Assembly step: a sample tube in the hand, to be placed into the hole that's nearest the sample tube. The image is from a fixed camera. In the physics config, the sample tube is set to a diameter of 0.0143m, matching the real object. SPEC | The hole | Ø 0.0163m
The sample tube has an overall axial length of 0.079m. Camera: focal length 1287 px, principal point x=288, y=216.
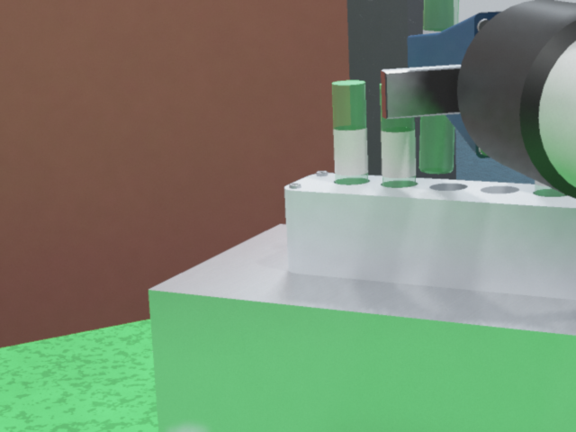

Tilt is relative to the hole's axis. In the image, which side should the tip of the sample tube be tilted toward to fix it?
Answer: Right
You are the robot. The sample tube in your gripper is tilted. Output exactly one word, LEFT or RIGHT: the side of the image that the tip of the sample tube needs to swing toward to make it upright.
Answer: RIGHT
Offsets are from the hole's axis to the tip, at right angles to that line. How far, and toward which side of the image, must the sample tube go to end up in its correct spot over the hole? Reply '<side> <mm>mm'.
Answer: right 5.1mm
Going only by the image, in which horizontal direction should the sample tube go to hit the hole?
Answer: Rightward
